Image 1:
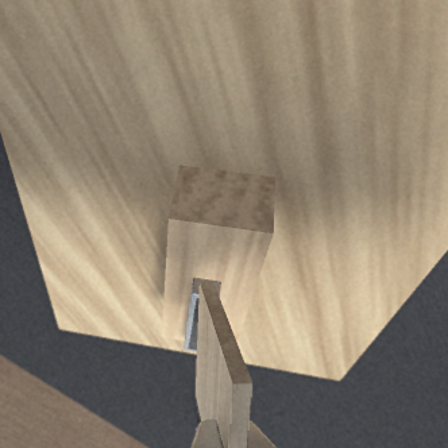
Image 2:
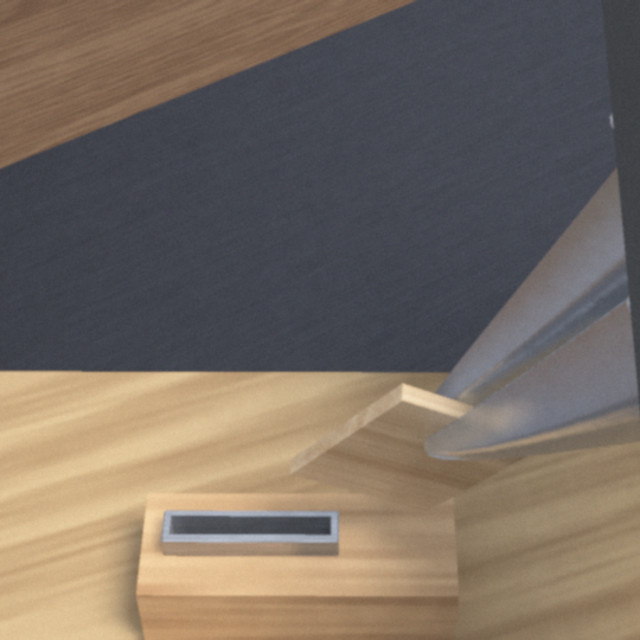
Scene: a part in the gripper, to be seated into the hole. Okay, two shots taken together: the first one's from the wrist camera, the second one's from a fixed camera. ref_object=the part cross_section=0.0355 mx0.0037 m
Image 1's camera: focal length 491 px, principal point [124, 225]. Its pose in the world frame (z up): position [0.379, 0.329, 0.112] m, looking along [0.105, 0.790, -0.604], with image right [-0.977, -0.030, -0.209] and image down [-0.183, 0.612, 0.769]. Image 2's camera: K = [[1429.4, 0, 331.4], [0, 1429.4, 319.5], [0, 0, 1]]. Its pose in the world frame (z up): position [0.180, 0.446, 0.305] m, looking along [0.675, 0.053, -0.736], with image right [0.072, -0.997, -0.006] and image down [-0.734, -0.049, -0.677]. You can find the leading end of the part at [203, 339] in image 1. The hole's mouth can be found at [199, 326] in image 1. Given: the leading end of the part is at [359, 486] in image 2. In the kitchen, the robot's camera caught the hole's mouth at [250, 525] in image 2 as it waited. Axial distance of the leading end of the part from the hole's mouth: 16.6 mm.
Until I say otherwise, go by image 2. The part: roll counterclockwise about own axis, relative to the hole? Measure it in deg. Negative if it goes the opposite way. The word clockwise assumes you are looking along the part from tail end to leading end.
3
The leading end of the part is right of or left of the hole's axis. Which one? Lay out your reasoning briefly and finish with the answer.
Leading end at [359, 486], hole at [250, 525]
Gap along the axis ≈ 16.6 mm
Pushed straight in, it lands at [359, 529]
Its miss has a component of 108.6 px right
Scale that way ≈ 4.37 px/mm
Offset = 108.6 / 4.37 = 24.9 mm
=> Right
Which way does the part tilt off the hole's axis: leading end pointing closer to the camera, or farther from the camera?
Farther
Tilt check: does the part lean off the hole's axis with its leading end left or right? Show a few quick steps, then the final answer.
Leading end at [359, 486]
20 mm back along its center line: [411, 454]
If it were straight, that would be at [360, 429]
The difference has a component of 50.0 px right
At about 4.77 px/mm, that's 50.0 / 4.77 = 10.5 mm
Its tail end leans asin(10.5 / 20) = 32° that way, so its leading end points left
=> Left
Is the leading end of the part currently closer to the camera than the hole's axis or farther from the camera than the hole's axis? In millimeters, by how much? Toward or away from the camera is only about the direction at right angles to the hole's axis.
Closer, 2.2 mm
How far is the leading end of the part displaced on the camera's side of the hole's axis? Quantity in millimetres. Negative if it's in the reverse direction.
2.2
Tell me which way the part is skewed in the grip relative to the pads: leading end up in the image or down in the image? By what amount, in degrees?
0 degrees
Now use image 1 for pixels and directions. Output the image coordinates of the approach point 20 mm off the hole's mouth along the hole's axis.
[192, 384]
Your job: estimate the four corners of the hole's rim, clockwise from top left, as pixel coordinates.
[196, 297], [213, 300], [202, 351], [188, 348]
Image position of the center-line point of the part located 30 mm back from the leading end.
[224, 414]
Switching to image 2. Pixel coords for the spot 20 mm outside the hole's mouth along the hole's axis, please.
[246, 472]
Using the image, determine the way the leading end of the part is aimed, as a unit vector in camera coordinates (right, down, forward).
[-0.53, 0.41, 0.74]
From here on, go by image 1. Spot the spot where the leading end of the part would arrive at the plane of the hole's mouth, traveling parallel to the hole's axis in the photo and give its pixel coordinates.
[210, 288]
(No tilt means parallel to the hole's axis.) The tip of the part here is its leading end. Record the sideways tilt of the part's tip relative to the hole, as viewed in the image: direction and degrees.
Left, 12°
